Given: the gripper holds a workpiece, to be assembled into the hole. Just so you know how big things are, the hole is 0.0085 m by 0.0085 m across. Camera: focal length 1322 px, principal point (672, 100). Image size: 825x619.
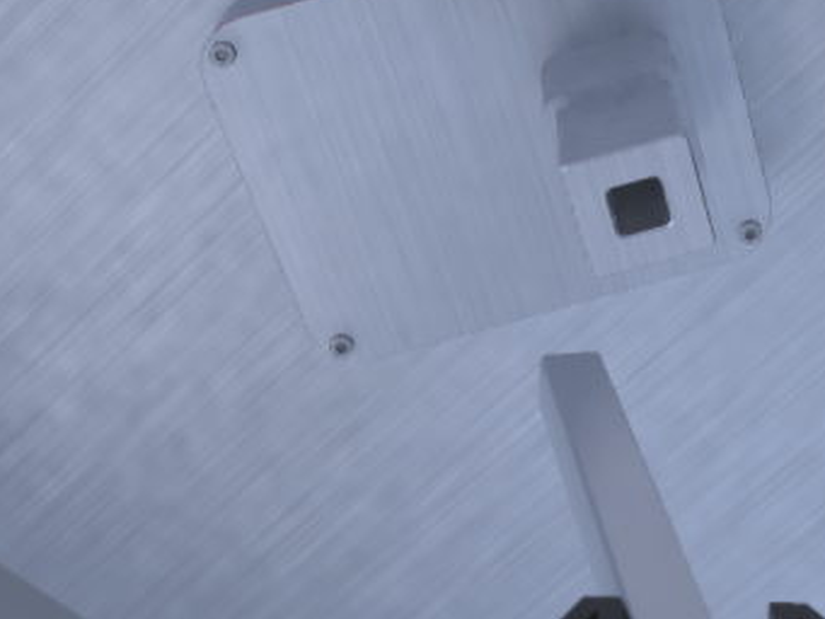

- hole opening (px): (639, 208)
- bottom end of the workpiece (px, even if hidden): (568, 378)
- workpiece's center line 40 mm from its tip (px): (646, 590)
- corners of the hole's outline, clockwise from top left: (605, 191), (659, 176), (673, 224), (619, 239)
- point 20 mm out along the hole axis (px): (652, 271)
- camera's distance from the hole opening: 20.1 cm
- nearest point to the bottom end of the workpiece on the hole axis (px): (669, 353)
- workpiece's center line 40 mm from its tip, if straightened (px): (585, 612)
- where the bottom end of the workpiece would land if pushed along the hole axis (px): (558, 228)

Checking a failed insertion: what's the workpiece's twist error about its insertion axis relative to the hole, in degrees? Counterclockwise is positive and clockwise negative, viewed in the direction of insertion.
-18°

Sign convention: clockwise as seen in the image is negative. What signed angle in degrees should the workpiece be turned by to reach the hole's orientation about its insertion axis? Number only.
18

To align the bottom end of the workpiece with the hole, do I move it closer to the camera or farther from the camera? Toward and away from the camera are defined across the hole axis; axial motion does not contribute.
closer

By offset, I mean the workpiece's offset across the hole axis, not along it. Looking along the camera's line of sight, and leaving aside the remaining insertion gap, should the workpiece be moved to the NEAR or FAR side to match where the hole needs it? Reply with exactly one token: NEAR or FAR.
NEAR

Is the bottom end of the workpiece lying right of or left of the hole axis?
left

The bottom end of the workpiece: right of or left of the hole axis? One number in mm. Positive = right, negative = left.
-12.5

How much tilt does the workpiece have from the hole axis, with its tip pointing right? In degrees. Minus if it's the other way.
-9

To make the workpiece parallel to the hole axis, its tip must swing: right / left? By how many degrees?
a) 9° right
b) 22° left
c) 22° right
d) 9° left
a

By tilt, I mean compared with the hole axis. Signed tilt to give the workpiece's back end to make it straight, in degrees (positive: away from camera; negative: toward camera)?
+2°

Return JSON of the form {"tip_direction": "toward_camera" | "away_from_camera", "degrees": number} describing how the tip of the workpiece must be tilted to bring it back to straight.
{"tip_direction": "toward_camera", "degrees": 2}

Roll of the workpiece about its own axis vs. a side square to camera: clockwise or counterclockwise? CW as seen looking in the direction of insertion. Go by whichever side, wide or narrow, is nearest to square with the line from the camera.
clockwise
